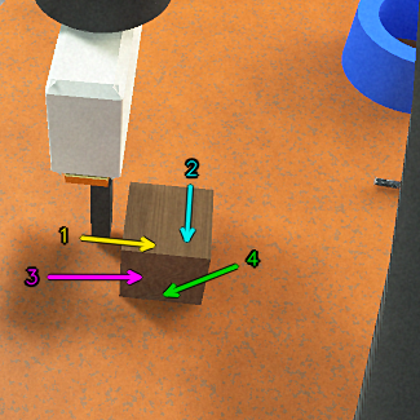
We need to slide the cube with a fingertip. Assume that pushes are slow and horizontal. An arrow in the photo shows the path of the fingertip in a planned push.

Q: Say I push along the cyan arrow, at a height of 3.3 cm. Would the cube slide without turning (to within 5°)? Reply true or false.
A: false
